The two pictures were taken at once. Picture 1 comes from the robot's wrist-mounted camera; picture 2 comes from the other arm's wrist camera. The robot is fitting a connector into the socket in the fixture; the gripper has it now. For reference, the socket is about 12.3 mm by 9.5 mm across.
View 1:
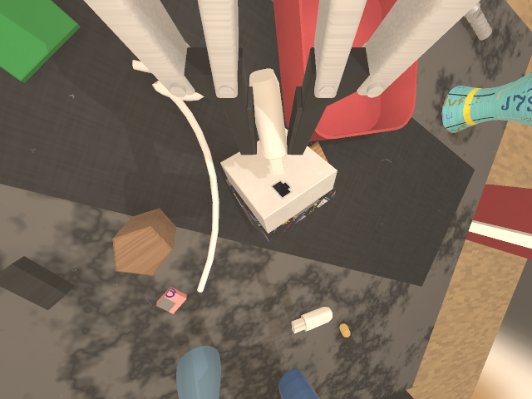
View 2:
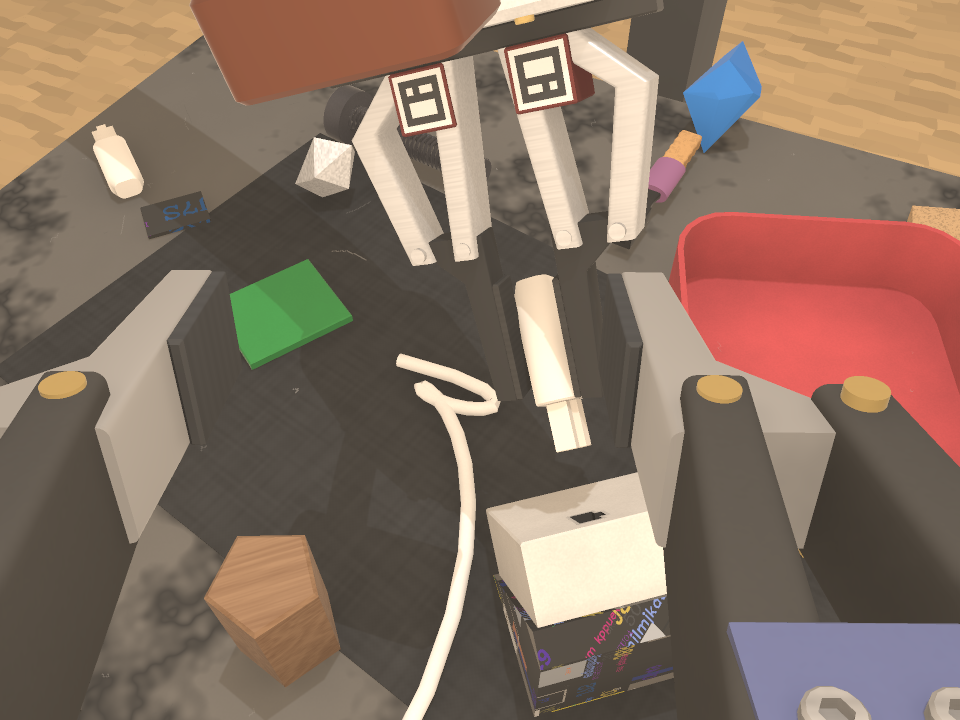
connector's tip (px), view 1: [278, 168]
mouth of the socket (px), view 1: [281, 189]
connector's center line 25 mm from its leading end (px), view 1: [272, 134]
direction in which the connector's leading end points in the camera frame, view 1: [0.18, 0.62, 0.76]
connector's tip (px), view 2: [572, 449]
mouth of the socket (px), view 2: [585, 517]
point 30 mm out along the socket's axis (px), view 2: [565, 422]
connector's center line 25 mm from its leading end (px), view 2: [555, 370]
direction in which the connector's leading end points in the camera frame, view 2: [0.21, 0.97, -0.12]
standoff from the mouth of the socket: 21.3 mm
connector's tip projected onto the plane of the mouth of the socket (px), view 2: [586, 516]
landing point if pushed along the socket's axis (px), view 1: [280, 187]
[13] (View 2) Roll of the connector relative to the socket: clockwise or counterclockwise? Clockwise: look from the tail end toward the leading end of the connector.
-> clockwise
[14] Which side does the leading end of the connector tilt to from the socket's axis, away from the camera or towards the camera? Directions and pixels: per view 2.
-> towards
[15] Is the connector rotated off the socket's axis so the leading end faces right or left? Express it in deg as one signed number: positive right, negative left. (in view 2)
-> 1
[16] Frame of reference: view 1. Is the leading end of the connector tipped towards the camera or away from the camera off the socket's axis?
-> towards
